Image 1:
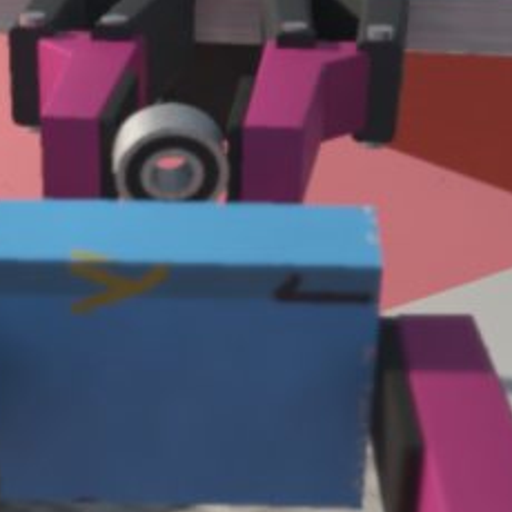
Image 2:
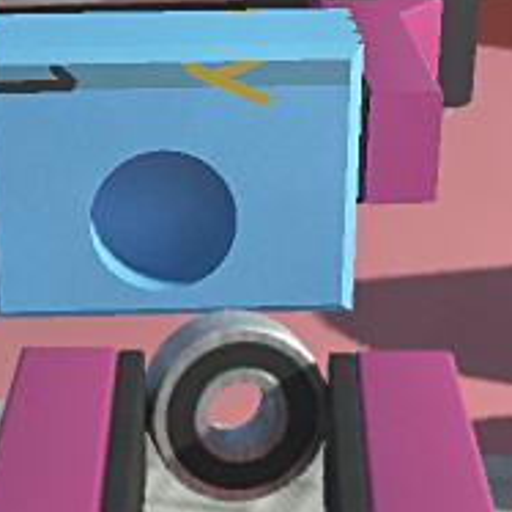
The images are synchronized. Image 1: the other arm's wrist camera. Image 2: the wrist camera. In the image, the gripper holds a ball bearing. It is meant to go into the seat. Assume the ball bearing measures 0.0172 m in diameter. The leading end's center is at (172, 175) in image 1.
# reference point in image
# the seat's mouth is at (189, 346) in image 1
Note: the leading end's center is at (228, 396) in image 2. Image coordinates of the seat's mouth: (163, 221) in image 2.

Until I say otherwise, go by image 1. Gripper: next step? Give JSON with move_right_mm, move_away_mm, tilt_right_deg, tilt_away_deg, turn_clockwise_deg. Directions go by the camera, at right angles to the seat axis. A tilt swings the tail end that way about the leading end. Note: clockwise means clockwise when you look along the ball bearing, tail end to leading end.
{"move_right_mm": 4.5, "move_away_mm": 0.1, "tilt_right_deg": 8, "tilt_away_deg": 9, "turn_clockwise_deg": 0}
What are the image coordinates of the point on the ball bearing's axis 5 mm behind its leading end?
(169, 156)
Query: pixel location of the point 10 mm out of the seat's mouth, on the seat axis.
(192, 305)
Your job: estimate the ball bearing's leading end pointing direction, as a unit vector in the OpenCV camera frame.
[0.08, 0.68, -0.72]
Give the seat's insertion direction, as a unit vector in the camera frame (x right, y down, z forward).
[-0.04, 0.56, -0.83]
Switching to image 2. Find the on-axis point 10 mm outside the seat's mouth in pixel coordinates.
(167, 253)
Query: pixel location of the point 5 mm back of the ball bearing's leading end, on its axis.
(238, 411)
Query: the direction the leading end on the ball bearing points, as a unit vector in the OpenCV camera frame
[-0.17, -0.34, 0.92]
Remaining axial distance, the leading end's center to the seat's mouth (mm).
48.0 mm
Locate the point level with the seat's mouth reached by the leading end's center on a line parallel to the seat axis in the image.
(201, 217)
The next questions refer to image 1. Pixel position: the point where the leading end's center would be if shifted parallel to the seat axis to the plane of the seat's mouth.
(153, 342)
